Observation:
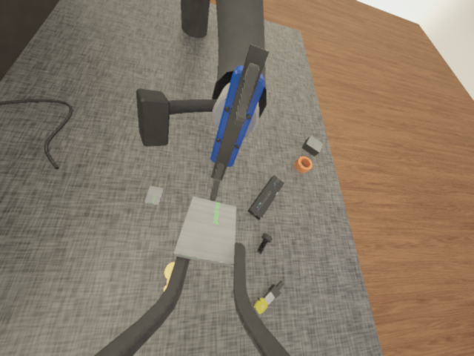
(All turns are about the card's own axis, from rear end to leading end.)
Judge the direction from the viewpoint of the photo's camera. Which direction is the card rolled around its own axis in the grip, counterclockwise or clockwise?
Clockwise
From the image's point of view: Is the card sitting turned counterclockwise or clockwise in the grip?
Clockwise
